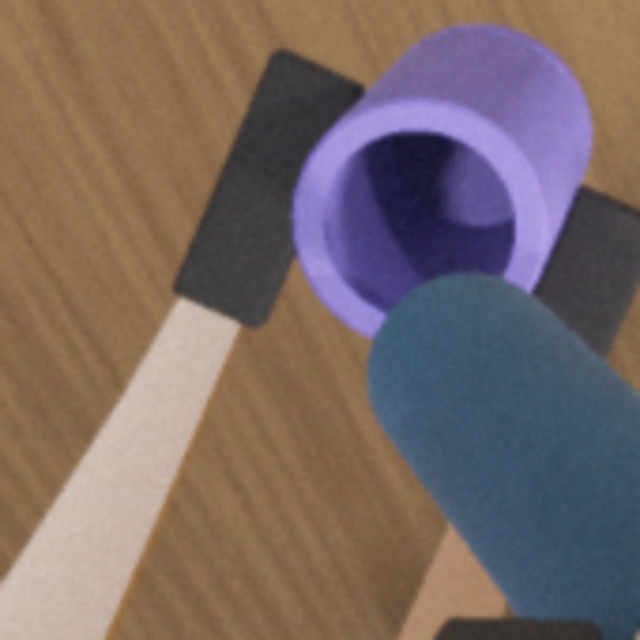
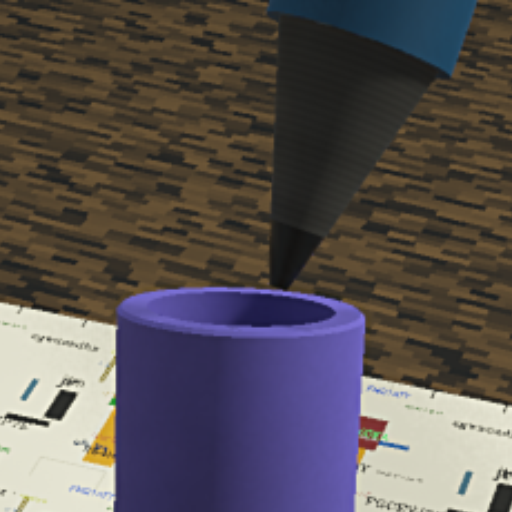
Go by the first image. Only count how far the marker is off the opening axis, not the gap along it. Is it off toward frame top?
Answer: No
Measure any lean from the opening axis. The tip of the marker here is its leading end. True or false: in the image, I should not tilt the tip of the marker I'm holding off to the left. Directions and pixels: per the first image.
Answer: True
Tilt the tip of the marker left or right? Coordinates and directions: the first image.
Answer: Right
